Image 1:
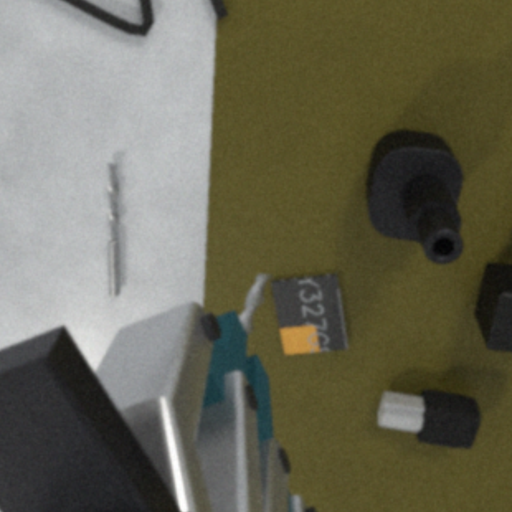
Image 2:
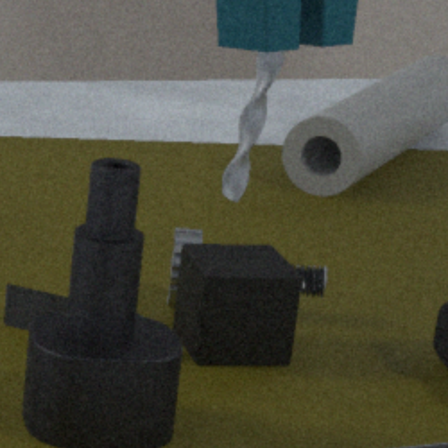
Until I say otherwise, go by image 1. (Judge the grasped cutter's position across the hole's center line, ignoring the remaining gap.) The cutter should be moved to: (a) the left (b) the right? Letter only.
b

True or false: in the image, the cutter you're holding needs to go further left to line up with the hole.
False

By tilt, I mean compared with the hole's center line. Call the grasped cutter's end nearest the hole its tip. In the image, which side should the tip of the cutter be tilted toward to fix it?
Left

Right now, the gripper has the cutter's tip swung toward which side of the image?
Right

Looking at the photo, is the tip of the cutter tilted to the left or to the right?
To the right.

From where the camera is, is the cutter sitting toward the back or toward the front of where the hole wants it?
back

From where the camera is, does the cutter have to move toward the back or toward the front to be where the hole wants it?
front

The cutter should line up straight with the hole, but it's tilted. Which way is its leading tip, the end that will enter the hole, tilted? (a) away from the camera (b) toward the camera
b

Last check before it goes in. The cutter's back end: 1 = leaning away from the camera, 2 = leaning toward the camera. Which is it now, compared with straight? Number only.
1

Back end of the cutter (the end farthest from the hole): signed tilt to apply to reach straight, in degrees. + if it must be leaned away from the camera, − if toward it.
-5°
